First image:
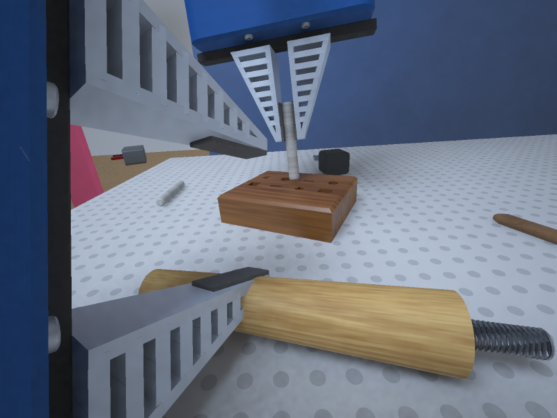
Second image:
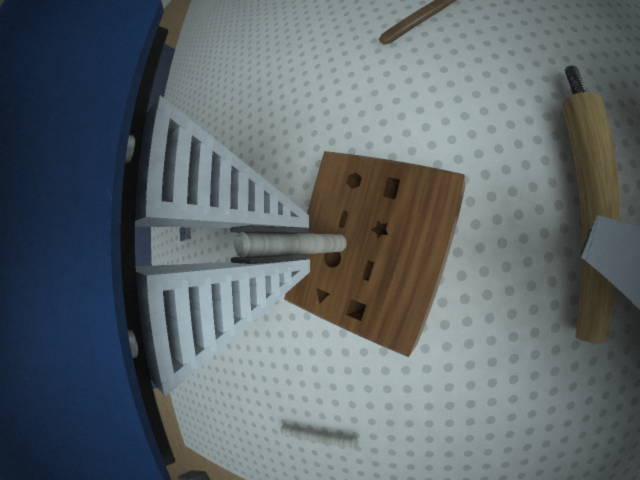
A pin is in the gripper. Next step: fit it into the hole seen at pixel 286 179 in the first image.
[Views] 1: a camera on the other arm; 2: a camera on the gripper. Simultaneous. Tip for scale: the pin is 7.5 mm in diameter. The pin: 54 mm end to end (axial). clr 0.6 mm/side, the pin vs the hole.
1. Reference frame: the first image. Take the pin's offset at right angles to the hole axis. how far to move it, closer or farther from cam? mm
farther, 5.3 mm

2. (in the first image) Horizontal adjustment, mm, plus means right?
-5.9 mm

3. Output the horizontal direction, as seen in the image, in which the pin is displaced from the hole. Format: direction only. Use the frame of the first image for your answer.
right

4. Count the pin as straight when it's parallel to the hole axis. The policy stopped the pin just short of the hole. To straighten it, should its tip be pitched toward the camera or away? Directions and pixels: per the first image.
Its tip should be pitched away from the camera.

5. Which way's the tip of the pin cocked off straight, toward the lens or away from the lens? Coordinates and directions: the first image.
Toward

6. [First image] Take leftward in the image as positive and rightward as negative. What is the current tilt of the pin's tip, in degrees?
-3°
